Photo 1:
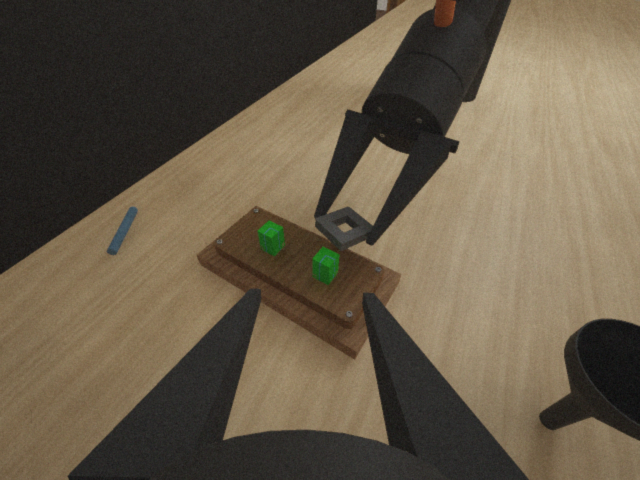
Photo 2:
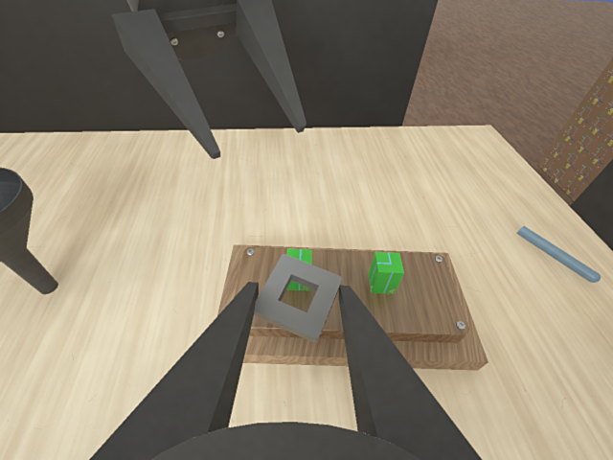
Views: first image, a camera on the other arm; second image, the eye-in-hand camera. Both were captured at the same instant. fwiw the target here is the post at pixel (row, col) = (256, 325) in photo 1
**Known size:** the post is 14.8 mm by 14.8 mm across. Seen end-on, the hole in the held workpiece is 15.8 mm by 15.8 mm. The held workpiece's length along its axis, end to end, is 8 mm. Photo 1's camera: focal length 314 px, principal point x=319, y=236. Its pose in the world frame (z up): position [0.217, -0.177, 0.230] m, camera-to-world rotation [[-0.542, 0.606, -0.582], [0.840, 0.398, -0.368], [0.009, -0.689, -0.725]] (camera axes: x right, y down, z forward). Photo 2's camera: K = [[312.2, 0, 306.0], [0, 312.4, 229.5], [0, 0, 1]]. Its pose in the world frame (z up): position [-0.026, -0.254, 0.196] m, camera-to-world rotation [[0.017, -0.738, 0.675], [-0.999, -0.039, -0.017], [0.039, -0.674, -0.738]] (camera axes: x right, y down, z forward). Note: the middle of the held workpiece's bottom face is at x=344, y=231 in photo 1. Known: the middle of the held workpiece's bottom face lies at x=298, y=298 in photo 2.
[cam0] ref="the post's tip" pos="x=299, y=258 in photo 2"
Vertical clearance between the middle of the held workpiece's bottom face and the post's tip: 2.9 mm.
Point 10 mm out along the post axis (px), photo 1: x=326, y=247
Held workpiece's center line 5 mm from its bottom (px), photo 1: x=345, y=226
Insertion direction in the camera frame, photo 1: [-0.01, 0.69, 0.72]
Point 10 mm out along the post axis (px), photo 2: x=299, y=248
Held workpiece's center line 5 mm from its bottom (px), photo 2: x=298, y=294
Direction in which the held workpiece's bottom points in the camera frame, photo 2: [-0.04, 0.57, 0.82]
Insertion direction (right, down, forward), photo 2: [-0.04, 0.67, 0.74]
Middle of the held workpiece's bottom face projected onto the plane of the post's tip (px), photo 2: x=298, y=301
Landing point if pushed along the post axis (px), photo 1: x=344, y=233

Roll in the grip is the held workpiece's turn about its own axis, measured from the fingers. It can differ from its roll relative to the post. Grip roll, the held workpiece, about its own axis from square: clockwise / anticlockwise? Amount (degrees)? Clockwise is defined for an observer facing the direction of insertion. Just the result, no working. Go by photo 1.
22 degrees clockwise

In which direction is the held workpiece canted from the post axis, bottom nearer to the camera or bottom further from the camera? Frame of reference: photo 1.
Nearer

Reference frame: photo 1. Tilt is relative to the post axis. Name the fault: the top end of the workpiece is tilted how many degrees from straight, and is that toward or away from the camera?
6 degrees away from the camera

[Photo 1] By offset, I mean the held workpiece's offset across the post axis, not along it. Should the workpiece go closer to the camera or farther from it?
Closer

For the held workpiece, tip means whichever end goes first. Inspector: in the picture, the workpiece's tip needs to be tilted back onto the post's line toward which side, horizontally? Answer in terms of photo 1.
Right

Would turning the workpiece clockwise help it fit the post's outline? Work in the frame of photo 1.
No.
